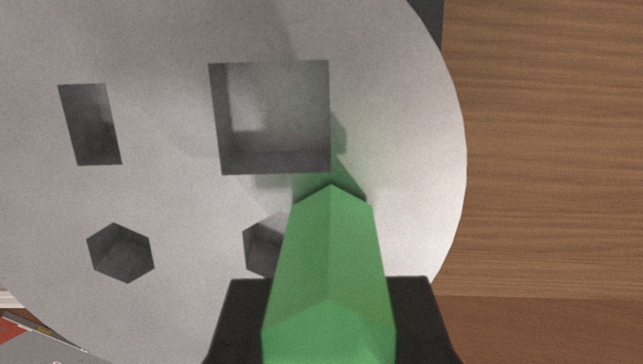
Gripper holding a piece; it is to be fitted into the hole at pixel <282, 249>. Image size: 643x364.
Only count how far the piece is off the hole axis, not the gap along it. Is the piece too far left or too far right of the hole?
right

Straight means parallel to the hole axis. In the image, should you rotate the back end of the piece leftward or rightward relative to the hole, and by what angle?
Rightward, 1.8°

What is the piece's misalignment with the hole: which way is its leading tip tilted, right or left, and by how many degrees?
Right, 1.8 degrees

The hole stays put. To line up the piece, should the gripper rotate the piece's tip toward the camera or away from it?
Rotate the tip 3.0° toward the camera.

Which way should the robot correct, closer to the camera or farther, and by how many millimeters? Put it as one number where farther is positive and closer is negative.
+11.0 mm

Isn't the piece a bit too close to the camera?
Yes
